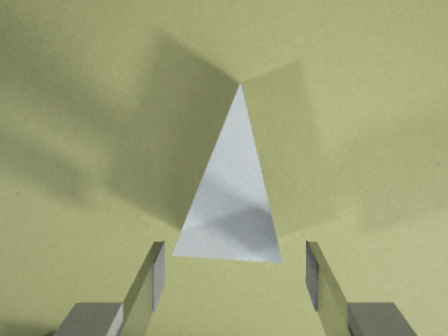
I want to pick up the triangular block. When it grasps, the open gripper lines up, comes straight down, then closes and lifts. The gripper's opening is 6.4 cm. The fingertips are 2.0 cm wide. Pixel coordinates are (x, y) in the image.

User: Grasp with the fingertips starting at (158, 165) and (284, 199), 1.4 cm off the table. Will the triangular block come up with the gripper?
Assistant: Yes
